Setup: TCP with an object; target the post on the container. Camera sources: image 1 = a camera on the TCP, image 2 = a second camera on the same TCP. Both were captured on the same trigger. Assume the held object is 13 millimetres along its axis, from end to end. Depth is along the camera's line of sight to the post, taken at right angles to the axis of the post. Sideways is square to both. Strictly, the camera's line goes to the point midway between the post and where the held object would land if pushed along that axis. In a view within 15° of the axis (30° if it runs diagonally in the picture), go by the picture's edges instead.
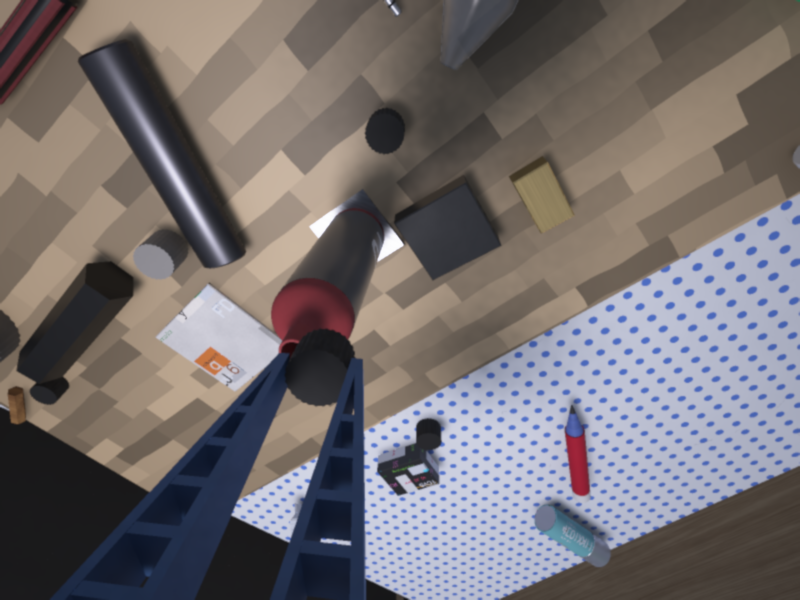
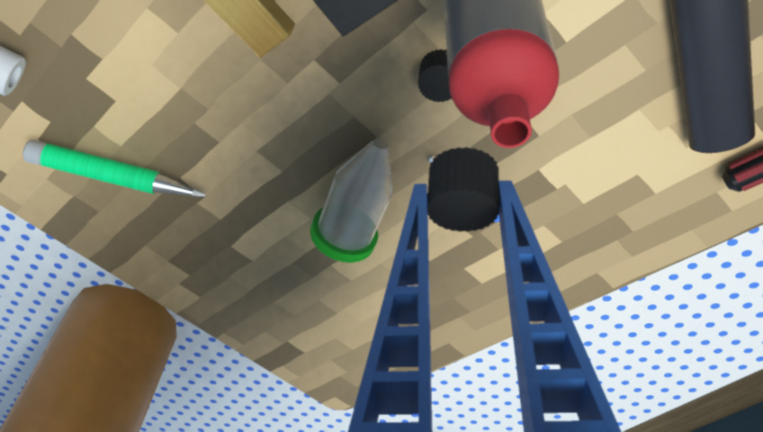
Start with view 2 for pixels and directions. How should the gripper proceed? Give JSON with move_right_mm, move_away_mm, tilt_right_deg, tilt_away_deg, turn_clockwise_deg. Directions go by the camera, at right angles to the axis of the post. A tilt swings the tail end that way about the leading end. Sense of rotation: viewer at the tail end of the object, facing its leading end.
{"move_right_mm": 12.9, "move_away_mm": -3.8, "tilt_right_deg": 5, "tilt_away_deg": -6, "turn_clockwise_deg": 0}
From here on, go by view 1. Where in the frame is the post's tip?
[294, 353]
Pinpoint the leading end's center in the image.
[325, 355]
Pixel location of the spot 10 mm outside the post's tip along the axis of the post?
[283, 372]
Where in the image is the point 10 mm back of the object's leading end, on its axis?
[319, 372]
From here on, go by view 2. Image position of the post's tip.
[511, 133]
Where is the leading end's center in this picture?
[463, 170]
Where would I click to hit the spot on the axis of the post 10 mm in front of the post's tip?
[515, 160]
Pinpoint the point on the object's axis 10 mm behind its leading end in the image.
[462, 201]
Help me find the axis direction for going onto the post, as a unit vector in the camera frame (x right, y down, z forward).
[0.03, -0.74, 0.67]
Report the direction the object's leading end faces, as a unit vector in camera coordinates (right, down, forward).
[0.09, -0.81, 0.57]
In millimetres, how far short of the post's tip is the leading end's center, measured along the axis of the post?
7.3 mm
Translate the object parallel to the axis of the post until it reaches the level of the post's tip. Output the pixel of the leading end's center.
[462, 150]
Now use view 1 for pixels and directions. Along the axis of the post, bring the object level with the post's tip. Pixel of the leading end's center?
[331, 341]
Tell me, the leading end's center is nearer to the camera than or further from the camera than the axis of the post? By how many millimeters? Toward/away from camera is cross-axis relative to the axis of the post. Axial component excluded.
10.0 mm nearer
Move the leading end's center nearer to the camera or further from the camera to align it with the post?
Further
